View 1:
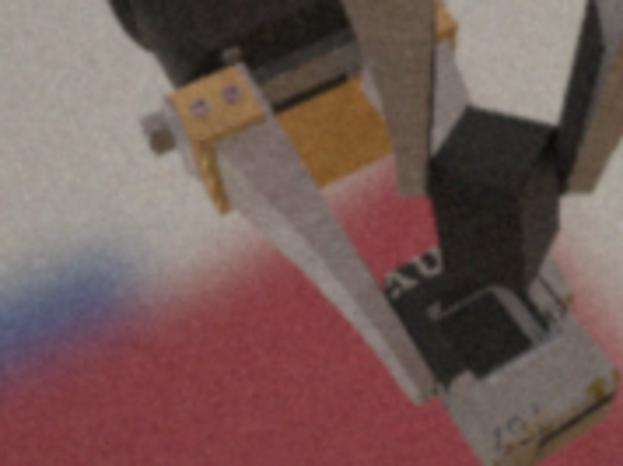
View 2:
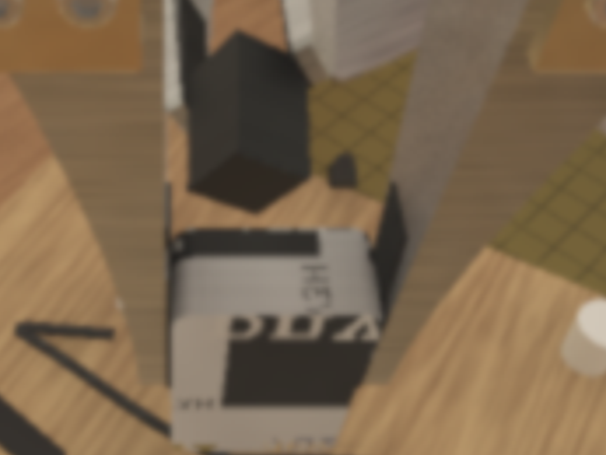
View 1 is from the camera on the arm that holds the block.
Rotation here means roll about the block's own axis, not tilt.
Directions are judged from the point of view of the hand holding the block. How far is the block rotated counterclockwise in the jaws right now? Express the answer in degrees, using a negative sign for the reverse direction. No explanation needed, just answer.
-28
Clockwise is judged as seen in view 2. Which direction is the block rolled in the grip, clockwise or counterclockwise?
Counterclockwise
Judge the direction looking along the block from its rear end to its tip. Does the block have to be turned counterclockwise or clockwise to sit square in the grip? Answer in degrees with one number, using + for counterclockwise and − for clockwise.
28
